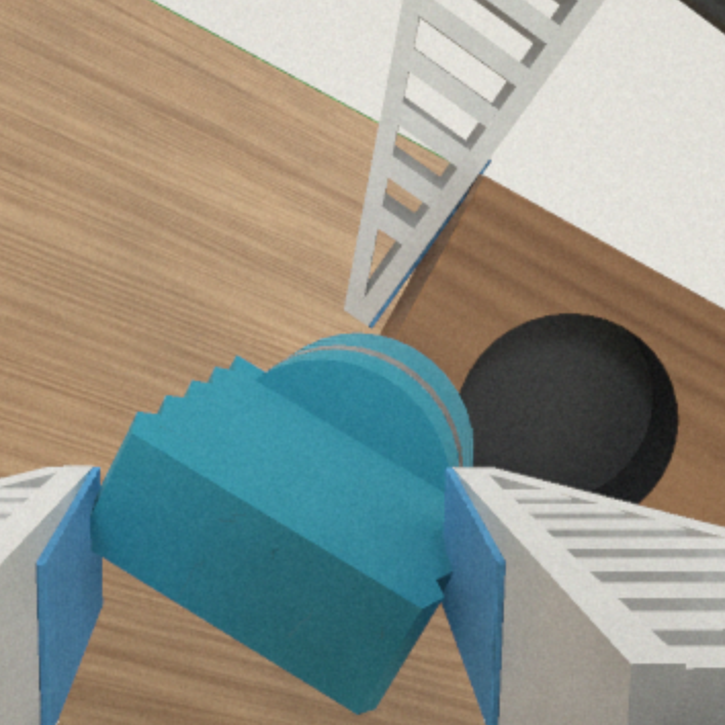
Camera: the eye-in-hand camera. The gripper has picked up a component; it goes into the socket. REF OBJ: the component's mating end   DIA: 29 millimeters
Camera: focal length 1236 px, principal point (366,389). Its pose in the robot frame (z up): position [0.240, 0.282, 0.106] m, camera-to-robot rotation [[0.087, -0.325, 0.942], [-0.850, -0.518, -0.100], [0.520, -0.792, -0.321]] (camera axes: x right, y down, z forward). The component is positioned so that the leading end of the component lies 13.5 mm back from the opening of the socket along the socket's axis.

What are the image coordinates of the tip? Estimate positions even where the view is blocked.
(363,441)
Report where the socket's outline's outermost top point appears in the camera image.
(569,313)
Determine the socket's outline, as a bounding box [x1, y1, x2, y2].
[454, 313, 677, 531]
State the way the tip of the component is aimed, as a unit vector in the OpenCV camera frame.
[0.22, -0.21, 0.95]
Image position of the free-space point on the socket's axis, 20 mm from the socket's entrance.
(591,459)
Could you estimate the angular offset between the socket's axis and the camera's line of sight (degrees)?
16
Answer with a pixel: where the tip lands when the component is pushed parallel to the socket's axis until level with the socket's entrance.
(364,419)
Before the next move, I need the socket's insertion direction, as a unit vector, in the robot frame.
[0.99, 0.00, -0.16]
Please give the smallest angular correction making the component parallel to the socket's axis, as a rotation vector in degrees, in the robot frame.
[2, 8, 10]
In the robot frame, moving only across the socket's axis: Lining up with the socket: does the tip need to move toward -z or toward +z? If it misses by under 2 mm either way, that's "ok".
+z
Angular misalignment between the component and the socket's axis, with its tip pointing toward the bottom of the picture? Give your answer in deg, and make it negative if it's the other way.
-2
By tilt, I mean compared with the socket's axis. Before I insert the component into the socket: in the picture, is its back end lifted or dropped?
Dropped
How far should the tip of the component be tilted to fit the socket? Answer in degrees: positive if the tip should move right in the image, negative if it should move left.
-13°
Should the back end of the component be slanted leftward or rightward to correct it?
It should be slanted rightward.
